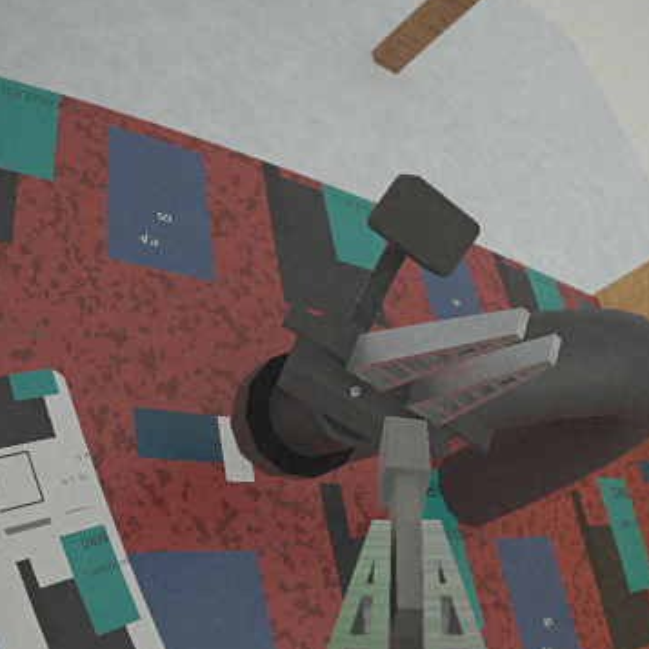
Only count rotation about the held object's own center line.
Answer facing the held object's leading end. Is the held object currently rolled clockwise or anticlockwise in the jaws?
anticlockwise

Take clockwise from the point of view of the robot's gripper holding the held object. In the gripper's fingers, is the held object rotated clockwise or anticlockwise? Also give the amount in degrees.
9° clockwise

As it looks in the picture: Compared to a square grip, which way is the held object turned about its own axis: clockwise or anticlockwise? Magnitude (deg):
9° clockwise
